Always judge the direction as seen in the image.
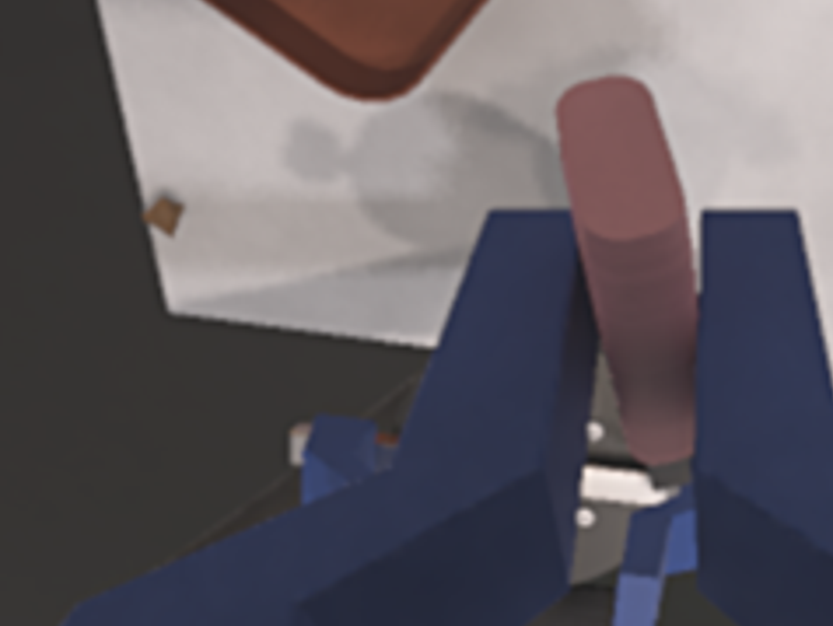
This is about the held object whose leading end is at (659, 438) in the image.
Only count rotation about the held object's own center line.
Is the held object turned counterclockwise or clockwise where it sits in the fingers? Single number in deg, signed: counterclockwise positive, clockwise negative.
+16
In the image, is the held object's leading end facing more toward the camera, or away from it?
away
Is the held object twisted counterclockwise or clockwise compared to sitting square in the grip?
counterclockwise
